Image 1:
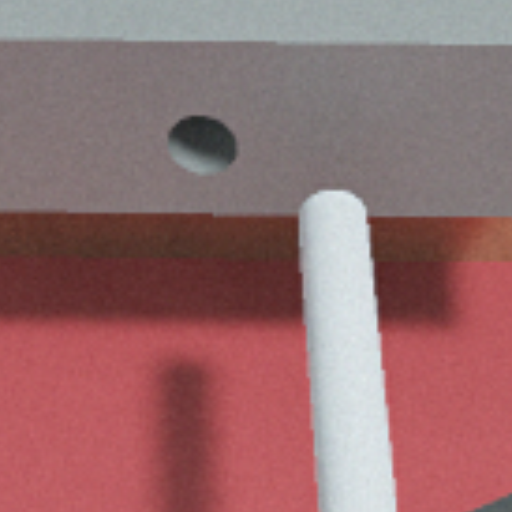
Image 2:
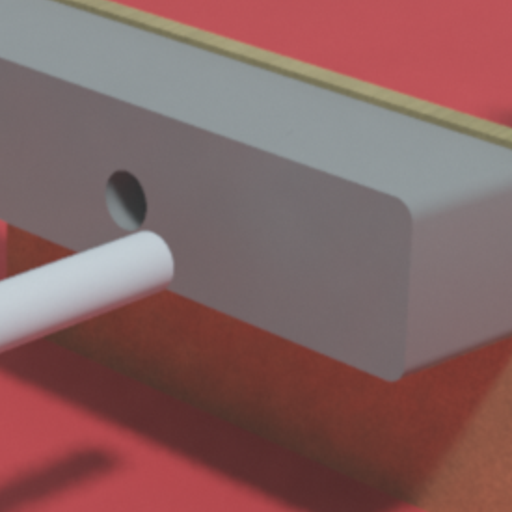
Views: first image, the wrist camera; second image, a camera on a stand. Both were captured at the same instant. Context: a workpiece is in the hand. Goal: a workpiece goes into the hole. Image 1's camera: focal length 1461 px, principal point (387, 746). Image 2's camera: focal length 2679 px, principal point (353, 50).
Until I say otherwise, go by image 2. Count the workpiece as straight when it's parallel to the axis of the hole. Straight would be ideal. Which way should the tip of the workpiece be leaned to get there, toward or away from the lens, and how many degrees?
Toward the lens, 5°

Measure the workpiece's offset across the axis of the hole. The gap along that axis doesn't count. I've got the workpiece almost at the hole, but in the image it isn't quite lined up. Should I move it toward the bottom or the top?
top

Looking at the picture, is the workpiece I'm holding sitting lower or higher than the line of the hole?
lower

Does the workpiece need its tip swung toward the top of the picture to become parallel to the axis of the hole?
No

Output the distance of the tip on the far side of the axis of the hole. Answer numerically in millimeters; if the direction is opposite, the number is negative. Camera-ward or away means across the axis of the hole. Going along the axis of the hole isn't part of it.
-14
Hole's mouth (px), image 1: (202, 145)
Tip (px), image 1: (332, 218)
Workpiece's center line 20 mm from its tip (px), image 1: (342, 334)
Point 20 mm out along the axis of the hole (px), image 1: (190, 256)
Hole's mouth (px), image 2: (126, 200)
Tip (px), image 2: (150, 261)
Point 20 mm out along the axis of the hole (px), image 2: (20, 229)
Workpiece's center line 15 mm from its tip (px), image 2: (75, 289)
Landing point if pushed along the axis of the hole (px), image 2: (205, 244)
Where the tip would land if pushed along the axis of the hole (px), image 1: (334, 160)
